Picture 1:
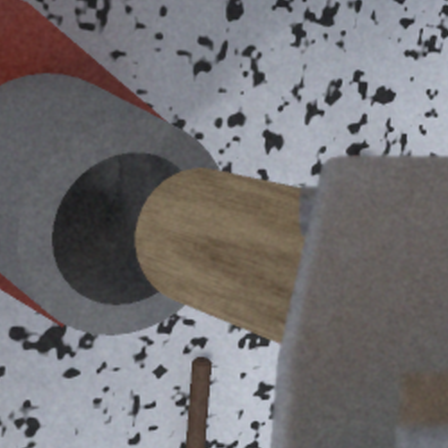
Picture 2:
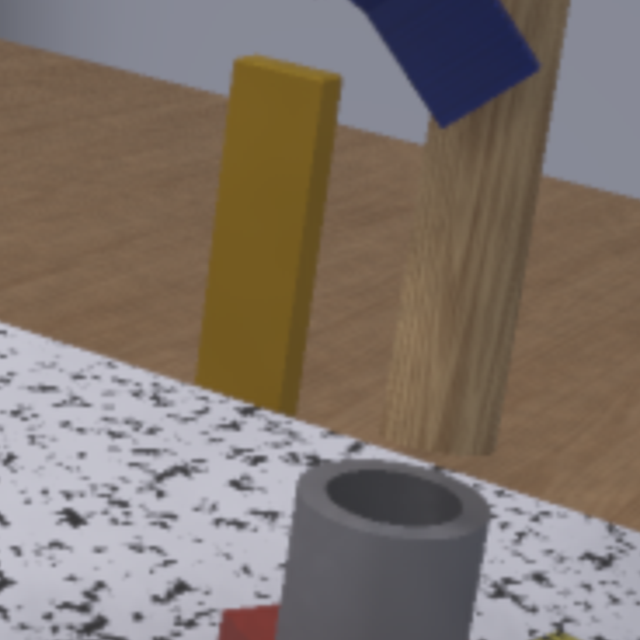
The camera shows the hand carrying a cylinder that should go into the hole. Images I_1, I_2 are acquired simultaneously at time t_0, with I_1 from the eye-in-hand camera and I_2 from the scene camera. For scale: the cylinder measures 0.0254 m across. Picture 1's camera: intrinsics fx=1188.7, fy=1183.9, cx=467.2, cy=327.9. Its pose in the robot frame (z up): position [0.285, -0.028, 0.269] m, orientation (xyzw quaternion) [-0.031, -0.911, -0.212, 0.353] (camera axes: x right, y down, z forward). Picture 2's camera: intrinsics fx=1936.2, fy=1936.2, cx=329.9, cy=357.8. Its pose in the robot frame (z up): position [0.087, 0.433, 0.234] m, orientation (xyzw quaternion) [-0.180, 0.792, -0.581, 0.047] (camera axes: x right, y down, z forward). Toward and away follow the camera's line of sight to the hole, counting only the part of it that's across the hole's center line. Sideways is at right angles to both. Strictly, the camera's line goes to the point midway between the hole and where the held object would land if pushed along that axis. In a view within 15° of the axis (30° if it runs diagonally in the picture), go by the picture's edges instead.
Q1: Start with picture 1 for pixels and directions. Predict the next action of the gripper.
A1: Tilt the cylinder's tail end 7 deg toward the bottom of the picture and 9 deg to the far side, pivoting on its tip. Move the cylinder 0.61 cm toward the bottom of the picture and 0.41 cm to the near side. Then slide it straight in.

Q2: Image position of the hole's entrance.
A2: (129, 230)

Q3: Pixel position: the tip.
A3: (200, 236)

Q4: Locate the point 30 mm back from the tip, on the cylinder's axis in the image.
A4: (283, 262)

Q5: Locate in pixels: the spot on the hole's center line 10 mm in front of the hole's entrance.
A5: (155, 247)

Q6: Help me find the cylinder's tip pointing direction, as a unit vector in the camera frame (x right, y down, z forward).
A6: [-0.63, -0.20, 0.75]

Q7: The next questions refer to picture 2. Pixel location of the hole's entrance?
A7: (394, 497)

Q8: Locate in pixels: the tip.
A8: (437, 442)

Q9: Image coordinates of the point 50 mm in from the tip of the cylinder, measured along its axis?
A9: (474, 213)

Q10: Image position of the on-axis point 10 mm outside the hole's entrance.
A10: (400, 455)

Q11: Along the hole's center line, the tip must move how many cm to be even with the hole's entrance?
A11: 1.42 cm

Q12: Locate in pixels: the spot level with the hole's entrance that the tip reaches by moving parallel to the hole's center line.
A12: (427, 502)

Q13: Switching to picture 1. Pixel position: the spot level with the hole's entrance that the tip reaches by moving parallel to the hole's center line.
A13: (163, 213)
